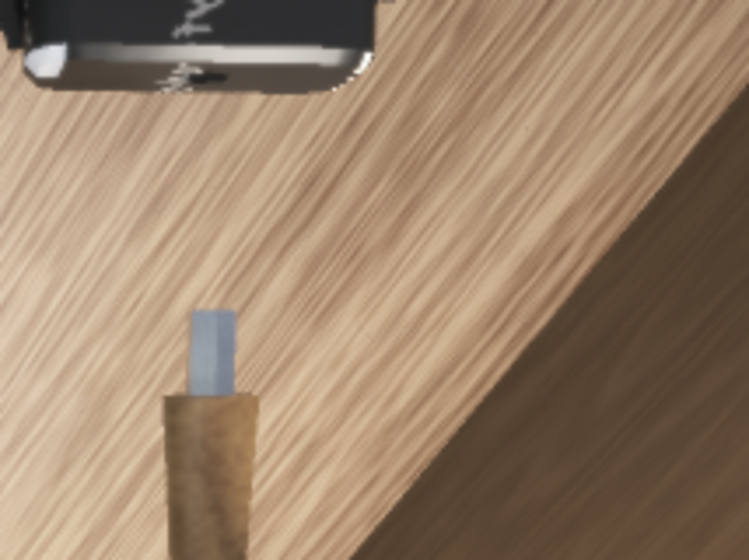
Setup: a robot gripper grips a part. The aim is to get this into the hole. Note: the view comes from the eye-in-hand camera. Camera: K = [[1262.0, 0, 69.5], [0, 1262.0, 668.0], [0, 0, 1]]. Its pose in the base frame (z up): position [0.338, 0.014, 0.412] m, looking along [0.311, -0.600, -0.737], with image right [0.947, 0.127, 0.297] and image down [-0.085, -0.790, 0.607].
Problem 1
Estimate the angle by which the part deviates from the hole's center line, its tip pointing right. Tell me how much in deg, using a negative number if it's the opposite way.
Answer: 0.0

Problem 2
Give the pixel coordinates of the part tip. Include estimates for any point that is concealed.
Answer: (211, 310)

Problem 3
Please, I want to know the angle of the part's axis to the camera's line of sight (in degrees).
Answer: 87.9

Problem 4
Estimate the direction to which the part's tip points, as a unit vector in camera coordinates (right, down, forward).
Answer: [-0.01, -0.97, -0.24]

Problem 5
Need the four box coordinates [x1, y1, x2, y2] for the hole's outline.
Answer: [178, 72, 229, 83]

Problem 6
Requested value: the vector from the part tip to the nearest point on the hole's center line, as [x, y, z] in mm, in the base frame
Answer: [1.2, -2.4, -5.1]

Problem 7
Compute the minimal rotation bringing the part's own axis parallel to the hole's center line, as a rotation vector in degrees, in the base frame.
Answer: [0, 0, 0]

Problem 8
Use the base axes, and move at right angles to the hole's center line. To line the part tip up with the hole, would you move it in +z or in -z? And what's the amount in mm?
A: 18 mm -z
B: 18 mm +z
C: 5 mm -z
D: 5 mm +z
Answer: C

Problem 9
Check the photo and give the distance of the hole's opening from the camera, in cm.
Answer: 16.4 cm

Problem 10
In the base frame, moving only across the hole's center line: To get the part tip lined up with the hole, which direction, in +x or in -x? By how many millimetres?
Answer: 1 mm +x

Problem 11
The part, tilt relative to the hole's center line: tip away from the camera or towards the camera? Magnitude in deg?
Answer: 0.0°

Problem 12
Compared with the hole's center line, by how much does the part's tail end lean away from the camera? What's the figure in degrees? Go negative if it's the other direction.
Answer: 0.0

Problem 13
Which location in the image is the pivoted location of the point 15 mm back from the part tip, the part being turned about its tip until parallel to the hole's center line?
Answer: (209, 440)

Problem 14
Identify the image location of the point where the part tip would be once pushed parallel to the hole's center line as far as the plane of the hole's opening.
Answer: (215, 66)

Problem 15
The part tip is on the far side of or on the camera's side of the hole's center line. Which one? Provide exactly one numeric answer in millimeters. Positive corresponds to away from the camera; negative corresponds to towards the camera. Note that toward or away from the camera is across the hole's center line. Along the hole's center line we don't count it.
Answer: -6

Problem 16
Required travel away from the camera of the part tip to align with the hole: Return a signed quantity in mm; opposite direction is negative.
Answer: 6

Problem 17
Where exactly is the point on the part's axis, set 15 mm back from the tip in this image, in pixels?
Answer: (209, 440)

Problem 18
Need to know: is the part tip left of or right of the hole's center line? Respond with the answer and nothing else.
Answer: right

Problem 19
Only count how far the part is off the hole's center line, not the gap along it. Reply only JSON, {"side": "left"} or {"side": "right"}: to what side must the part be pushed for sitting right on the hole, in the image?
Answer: {"side": "left"}

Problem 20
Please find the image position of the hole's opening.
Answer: (203, 78)

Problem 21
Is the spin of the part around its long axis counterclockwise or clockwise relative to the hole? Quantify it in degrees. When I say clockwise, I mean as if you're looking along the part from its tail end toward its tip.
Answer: Can't tell exactly from this view: somewhere between 12.0° clockwise and 20.0° counterclockwise. I'd look again from closer, or from another side.
